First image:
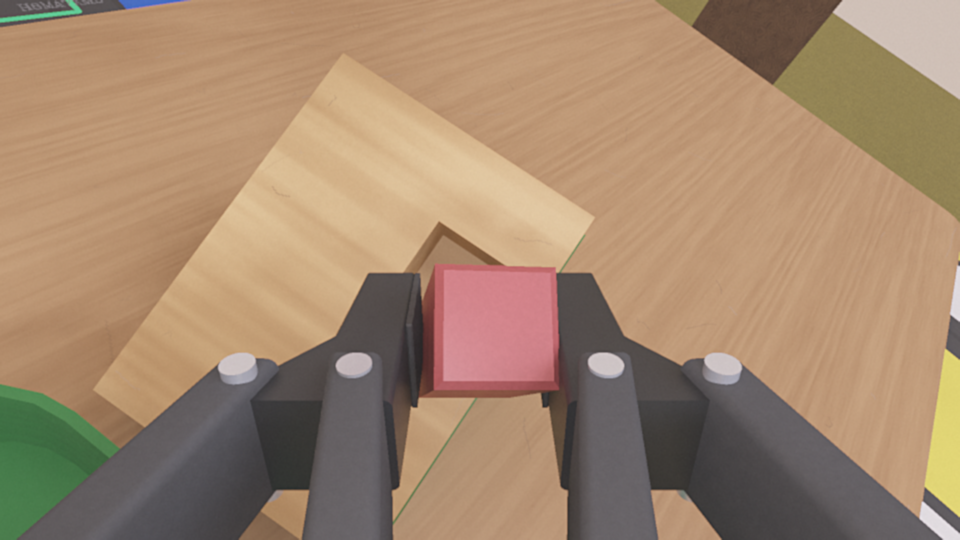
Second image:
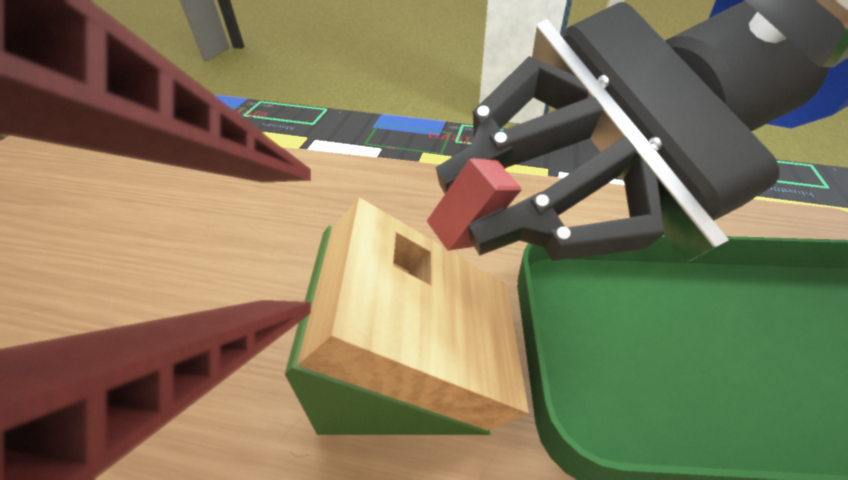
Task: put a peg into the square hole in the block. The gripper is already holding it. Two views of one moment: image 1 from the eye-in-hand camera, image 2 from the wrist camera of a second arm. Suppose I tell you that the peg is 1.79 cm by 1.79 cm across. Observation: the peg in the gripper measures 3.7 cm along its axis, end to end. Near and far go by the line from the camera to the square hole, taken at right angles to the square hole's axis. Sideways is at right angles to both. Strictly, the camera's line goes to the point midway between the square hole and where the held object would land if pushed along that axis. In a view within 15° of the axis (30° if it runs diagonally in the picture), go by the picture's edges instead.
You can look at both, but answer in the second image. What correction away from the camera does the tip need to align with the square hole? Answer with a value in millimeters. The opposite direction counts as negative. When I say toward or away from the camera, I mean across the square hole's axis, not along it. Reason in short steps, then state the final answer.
Tip at (449, 235), square hole at (413, 258)
Gap along the axis ≈ 12.5 mm
Pushed straight in, it lands at (431, 250)
Its miss has a component of 19.0 px away from the camera
Scale that way ≈ 1.26 px/mm
Offset = 19.0 / 1.26 = 15.1 mm
=> -15.1

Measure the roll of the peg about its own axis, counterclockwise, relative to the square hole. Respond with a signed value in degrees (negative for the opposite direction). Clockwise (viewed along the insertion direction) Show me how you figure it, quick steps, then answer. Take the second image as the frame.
Across its tip, its midline runs from (440, 223) to (458, 248)
Matched to the square hole, that would run from (448, 224) to (450, 247)
So it's rolled about 34° counterclockwise
=> 34

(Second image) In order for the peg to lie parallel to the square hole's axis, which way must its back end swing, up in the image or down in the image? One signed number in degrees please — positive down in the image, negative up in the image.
10

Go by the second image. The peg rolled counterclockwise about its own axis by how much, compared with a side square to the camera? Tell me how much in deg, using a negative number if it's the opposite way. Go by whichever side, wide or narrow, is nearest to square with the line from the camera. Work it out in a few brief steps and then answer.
Across its tip, its midline runs from (440, 223) to (458, 248)
Square to the camera, that would run from (435, 225) to (463, 246)
So it's rolled about 29° clockwise
=> -29
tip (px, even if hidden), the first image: (464, 352)
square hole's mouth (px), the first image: (450, 283)
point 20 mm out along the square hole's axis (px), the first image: (446, 272)
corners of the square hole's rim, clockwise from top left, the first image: (438, 220), (514, 271), (462, 348), (386, 296)
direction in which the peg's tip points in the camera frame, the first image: [-0.15, 0.23, 0.96]
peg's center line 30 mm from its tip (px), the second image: (487, 186)
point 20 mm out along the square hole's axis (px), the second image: (443, 232)
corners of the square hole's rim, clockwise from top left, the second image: (395, 231), (431, 251), (431, 285), (392, 265)
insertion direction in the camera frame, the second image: [-0.63, 0.55, 0.55]
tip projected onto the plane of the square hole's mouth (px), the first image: (465, 351)

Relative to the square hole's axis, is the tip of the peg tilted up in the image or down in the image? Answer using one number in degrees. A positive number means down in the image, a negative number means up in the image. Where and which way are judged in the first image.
6

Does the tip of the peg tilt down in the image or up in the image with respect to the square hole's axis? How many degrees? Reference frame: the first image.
down, 6°
